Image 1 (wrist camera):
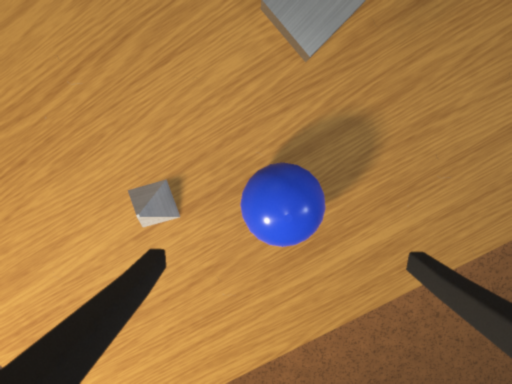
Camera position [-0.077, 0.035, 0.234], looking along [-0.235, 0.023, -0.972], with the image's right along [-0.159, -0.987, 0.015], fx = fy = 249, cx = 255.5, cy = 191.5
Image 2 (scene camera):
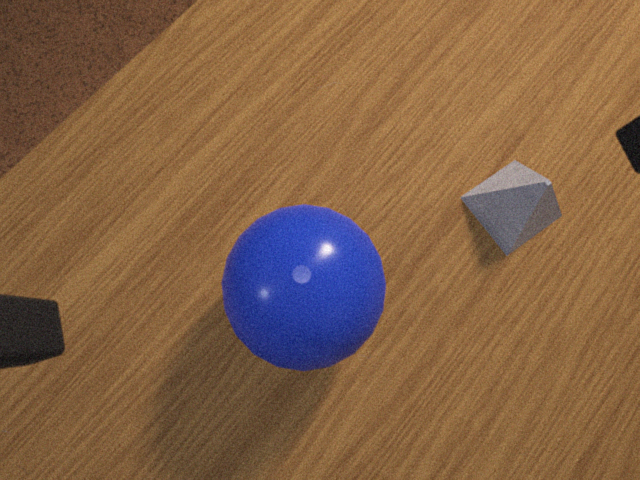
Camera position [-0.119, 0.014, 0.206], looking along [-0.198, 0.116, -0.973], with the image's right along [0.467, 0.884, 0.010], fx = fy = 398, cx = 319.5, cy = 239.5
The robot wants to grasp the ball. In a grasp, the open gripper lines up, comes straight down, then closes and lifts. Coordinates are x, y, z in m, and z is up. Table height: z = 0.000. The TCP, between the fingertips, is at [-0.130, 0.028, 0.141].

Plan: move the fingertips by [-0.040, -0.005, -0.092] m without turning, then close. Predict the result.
It slips out as the fingers close.

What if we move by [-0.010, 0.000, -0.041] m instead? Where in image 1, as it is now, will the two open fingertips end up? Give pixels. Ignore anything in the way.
[193, 238] and [365, 240]

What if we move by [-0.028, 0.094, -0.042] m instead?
[49, 289] and [213, 291]

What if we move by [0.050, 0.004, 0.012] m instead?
[101, 138] and [412, 144]

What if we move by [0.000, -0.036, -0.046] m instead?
[252, 210] and [421, 213]
